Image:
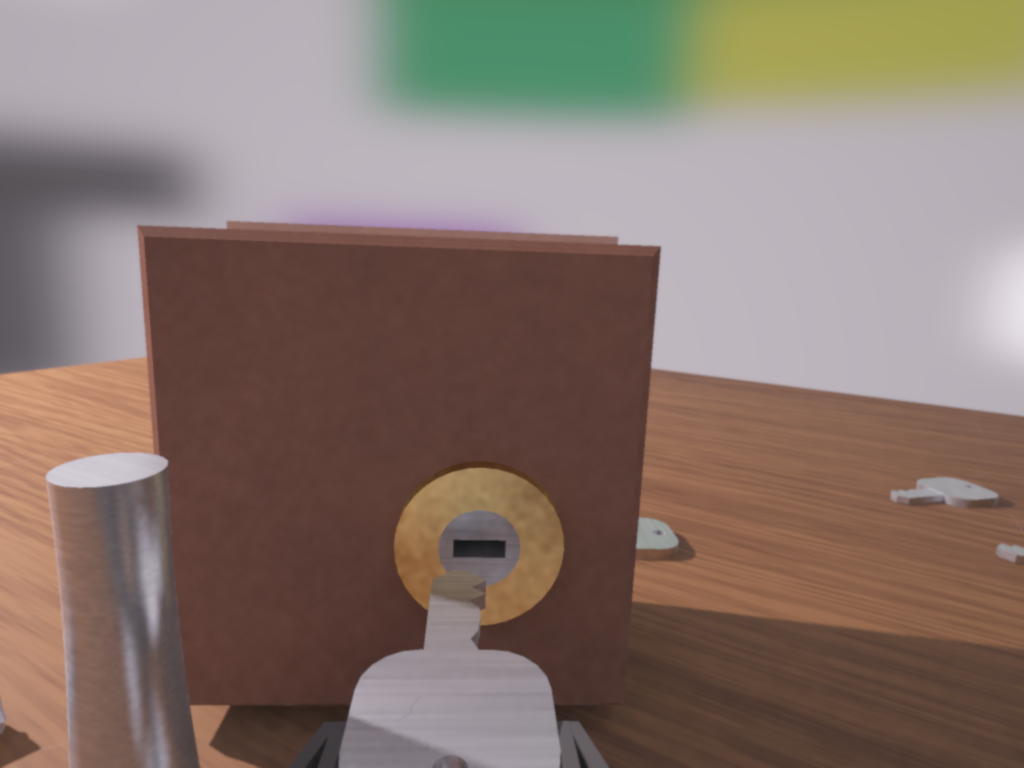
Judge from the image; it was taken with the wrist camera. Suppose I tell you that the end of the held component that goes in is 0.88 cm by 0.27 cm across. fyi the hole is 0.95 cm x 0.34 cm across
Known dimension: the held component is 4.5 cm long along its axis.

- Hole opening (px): [479, 548]
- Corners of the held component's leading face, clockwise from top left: [451, 570], [467, 570], [467, 584], [451, 584]
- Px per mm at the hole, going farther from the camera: 5.1
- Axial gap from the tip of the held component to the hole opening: 0.0087 m
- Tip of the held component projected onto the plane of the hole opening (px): [460, 553]
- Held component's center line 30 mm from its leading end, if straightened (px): [453, 696]

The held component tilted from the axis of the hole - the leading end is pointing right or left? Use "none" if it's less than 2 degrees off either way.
none

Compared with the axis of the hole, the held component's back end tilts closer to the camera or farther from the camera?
Farther

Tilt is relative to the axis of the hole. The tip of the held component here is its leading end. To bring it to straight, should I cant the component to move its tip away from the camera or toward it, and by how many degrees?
Tip away from the camera, 4.3°

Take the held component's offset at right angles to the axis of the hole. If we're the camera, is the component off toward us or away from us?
away from us
